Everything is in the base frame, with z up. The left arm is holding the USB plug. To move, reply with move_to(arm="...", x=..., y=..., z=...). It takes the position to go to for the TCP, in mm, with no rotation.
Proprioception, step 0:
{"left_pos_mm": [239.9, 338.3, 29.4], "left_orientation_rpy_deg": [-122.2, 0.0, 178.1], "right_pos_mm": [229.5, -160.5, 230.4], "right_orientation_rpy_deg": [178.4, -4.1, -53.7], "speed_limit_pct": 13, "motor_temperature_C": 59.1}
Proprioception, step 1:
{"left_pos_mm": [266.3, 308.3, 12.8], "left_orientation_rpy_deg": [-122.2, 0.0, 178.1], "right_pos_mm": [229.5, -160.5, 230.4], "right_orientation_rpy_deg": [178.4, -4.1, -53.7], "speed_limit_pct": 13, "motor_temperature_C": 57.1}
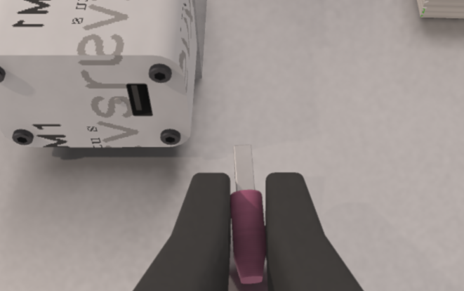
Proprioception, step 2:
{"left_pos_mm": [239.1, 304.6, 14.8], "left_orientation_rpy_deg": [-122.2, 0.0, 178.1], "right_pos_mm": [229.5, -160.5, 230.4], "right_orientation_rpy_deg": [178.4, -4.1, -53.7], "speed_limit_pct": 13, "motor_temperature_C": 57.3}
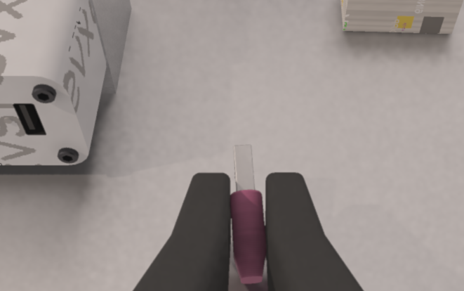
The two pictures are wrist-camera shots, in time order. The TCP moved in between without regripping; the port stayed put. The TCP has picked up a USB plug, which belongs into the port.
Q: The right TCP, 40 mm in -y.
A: move_to(arm="right", x=229.5, y=-200.5, z=230.4)
